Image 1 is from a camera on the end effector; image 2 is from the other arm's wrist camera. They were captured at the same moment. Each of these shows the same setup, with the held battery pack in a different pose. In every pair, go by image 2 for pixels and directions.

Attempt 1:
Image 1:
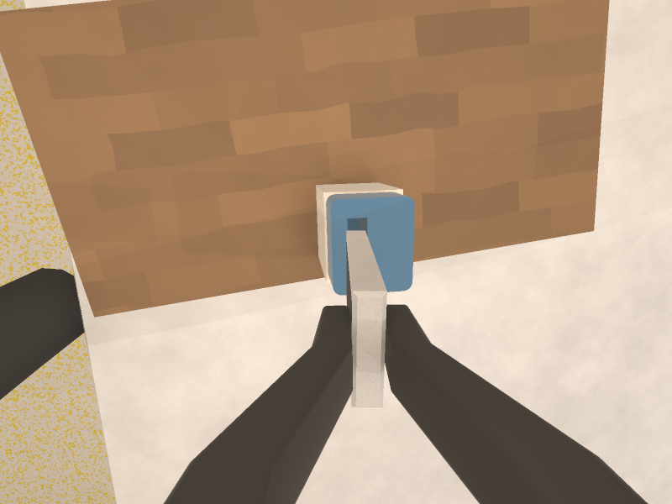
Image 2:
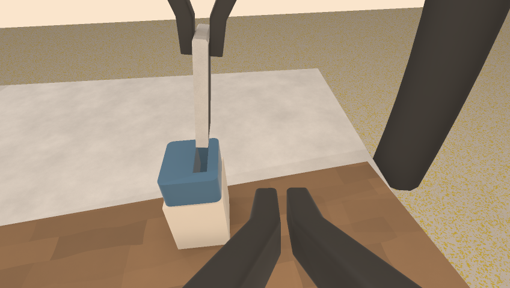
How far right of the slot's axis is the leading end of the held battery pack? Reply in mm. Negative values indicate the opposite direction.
7
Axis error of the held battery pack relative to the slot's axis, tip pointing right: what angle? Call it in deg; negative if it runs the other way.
-7.9
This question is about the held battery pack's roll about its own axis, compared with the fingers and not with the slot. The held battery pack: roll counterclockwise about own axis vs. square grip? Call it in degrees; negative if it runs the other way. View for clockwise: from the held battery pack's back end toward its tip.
-1.2
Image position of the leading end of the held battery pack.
(203, 134)
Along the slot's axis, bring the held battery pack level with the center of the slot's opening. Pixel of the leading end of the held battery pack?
(207, 155)

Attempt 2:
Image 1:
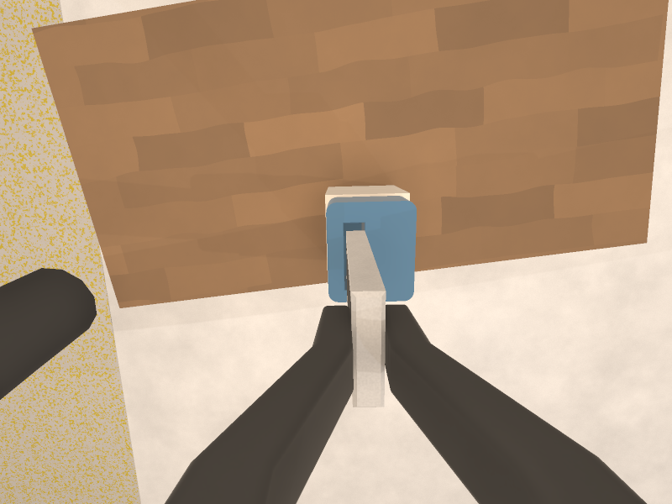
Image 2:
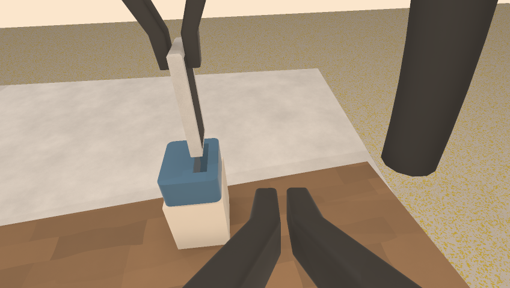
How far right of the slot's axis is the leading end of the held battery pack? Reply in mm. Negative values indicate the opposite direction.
0
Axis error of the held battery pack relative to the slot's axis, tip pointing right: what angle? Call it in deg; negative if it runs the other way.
0.0
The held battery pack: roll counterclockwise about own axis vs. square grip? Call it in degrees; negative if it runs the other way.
0.0
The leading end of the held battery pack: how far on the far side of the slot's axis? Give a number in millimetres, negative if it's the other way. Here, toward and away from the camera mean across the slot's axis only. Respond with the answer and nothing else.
0
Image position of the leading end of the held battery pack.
(198, 143)
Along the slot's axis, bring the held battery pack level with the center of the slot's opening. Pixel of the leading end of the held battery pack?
(201, 156)

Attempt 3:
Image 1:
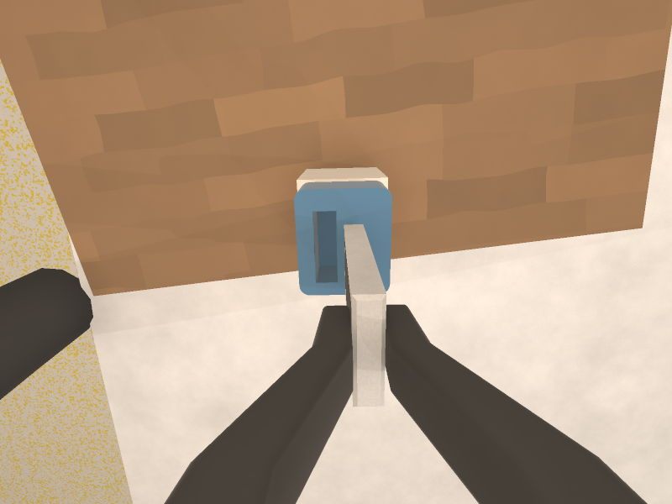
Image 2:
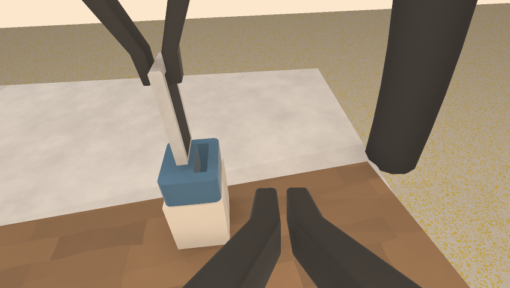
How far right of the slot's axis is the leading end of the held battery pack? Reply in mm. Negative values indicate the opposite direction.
-15
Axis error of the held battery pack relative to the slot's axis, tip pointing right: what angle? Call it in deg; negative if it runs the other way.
0.9
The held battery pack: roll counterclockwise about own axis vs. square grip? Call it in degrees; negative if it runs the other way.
0.0
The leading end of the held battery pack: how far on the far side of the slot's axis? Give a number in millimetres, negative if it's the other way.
9
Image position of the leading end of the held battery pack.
(184, 151)
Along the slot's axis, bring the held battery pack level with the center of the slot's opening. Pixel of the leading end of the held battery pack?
(185, 154)

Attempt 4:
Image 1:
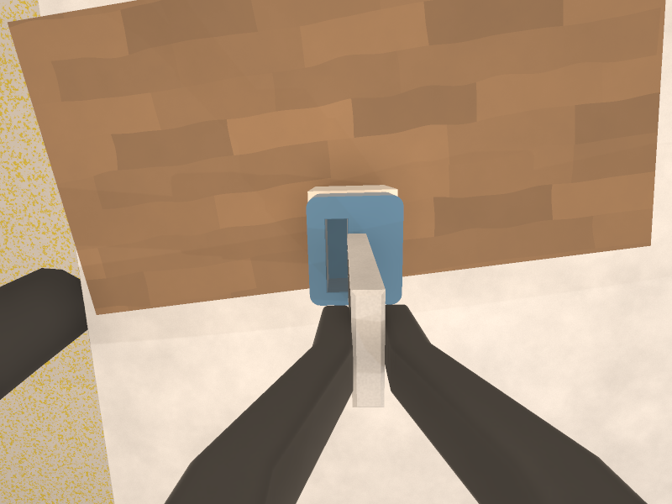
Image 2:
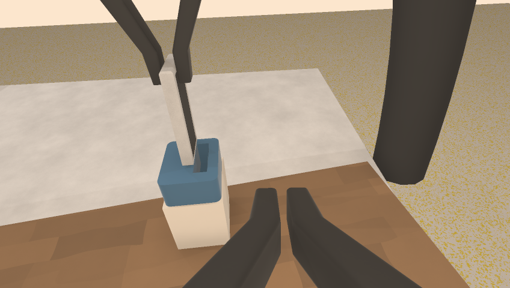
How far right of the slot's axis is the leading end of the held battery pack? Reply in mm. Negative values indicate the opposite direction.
-10
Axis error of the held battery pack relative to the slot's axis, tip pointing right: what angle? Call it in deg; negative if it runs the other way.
-0.7
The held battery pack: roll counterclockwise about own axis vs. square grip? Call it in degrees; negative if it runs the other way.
0.0
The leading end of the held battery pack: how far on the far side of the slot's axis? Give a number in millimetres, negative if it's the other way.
9
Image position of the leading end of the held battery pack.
(190, 152)
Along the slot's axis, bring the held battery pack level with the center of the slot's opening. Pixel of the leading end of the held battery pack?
(190, 153)
